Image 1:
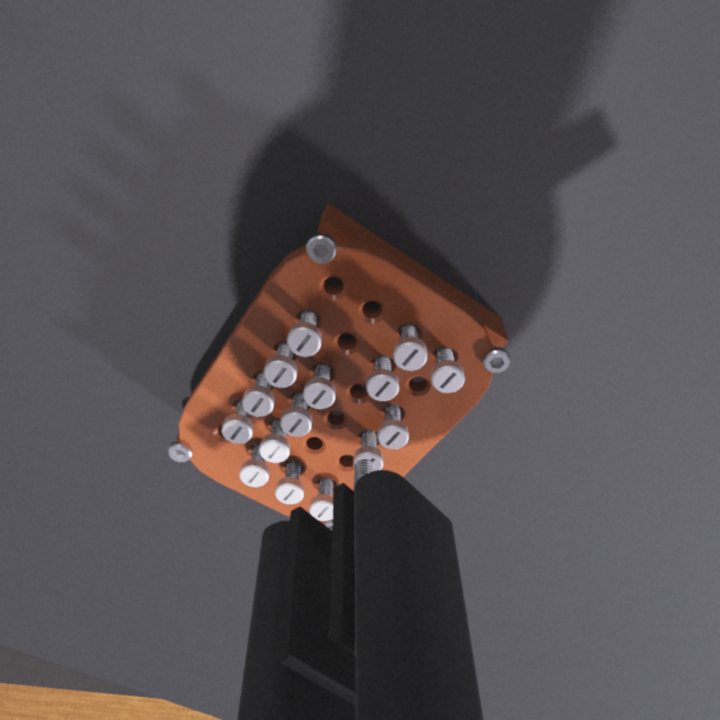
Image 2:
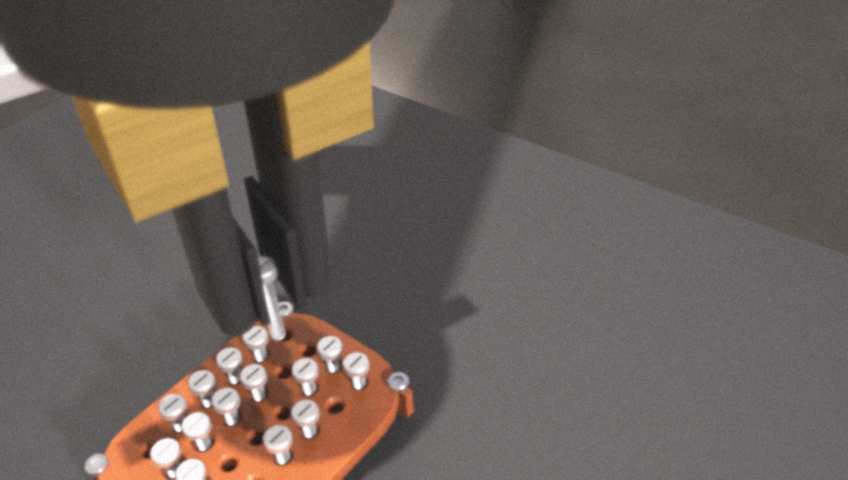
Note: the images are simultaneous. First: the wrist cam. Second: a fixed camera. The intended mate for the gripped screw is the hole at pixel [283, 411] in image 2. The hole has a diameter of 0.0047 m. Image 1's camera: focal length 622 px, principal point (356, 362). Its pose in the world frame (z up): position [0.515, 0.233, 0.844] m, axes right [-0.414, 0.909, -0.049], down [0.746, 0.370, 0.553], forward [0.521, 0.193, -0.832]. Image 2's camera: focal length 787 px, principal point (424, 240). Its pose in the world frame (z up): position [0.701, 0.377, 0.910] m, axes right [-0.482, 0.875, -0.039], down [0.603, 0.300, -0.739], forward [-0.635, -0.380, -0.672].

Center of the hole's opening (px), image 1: (358, 393)
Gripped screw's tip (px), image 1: (364, 465)
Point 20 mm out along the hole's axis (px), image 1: (354, 445)
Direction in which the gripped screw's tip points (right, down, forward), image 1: [0.05, -0.55, 0.83]
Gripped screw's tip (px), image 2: (278, 334)
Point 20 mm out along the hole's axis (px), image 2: (272, 369)
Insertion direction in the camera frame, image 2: [0.04, 0.74, 0.67]
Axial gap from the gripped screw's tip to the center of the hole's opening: 30.4 mm
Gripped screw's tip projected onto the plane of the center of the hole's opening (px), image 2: (294, 401)
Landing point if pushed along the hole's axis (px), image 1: (368, 381)
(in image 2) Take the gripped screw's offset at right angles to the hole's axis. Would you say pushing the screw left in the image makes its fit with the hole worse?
No
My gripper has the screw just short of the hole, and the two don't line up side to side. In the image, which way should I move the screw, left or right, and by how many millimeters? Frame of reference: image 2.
Left, 3.9 mm
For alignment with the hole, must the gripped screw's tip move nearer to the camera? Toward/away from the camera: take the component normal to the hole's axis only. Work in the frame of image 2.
Yes
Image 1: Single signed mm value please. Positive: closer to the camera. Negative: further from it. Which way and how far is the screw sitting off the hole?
4.0
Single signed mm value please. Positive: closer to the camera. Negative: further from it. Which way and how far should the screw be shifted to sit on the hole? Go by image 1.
-4.0
